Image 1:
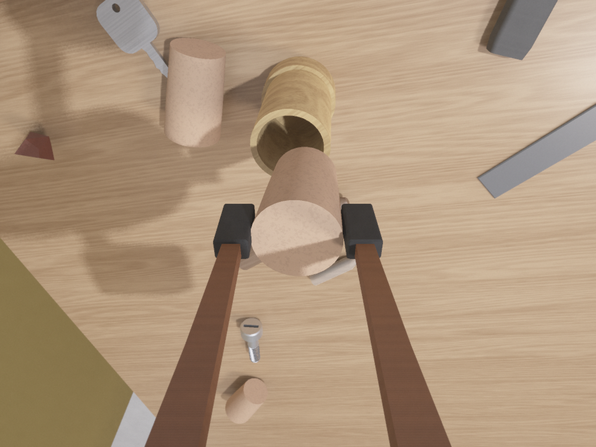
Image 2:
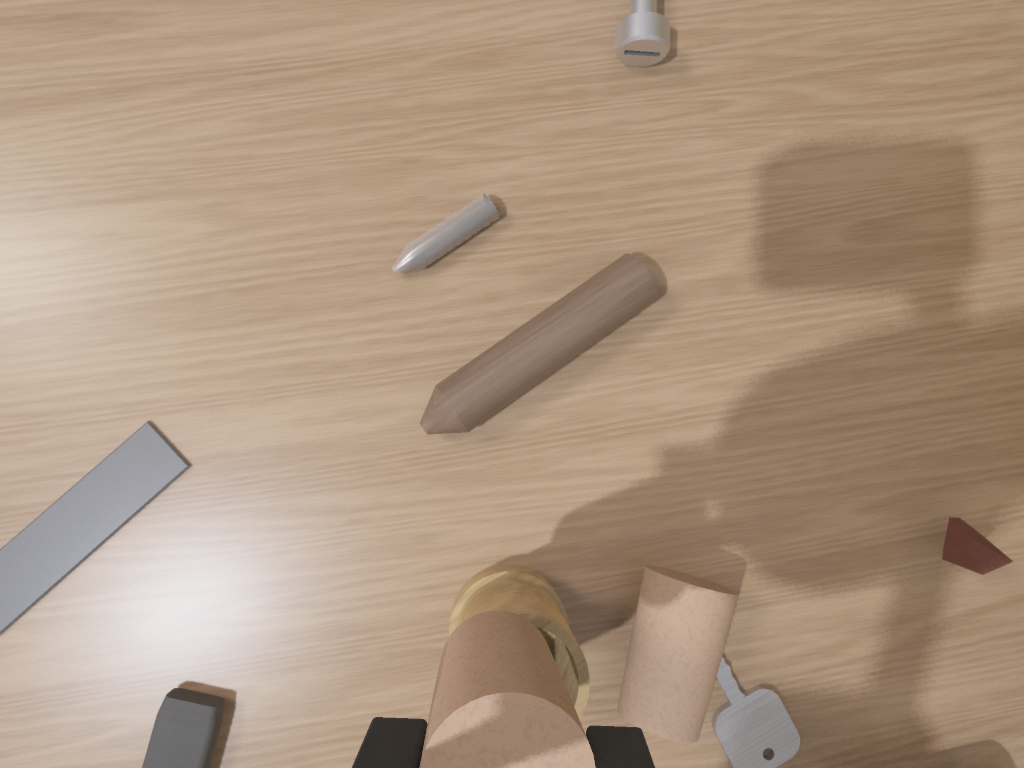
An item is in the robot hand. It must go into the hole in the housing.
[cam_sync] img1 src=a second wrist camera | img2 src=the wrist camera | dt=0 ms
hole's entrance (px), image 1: [290, 147]
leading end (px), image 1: [305, 176]
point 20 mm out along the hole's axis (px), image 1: [285, 172]
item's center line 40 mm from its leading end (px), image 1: [297, 230]
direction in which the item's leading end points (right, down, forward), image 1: [0.08, -0.55, 0.83]
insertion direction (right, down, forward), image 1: [0.07, -0.63, 0.77]
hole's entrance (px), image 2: [521, 684]
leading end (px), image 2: [495, 665]
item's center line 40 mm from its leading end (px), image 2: [505, 761]
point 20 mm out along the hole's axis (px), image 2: [529, 715]
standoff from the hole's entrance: 10.3 mm
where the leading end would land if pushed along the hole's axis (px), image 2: [494, 652]
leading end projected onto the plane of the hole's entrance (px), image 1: [306, 163]
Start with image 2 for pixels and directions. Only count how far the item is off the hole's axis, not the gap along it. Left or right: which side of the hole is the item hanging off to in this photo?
left
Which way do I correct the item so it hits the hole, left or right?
right
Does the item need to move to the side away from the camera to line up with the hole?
Yes
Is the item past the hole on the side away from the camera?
No
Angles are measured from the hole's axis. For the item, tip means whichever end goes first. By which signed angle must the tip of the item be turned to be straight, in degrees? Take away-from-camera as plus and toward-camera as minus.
+6°
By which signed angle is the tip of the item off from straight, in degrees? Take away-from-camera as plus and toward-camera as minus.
-6°
